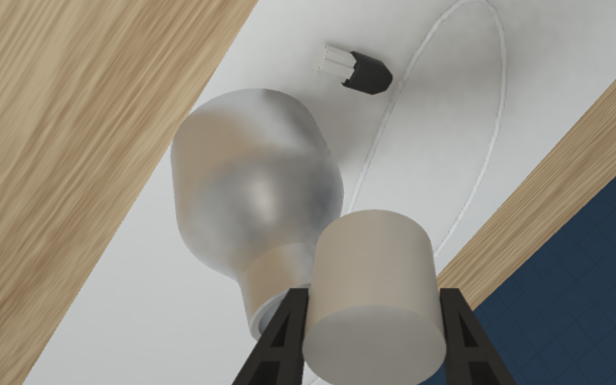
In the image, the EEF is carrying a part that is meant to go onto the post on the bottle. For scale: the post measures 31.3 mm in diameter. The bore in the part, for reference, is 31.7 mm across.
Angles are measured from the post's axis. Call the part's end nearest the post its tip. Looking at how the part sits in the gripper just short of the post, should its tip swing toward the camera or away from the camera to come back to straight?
Its tip should swing 11° toward the camera.
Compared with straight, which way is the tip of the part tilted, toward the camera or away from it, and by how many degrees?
Away from the camera, 11°
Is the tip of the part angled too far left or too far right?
Too far right
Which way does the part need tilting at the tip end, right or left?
Left
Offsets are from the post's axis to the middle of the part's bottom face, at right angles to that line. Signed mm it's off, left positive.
-29 mm
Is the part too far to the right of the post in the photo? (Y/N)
Y
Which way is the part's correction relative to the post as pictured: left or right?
Left
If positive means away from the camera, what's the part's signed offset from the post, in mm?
-25 mm
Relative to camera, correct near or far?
Far
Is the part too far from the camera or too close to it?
Too close to the camera, by 25 mm.
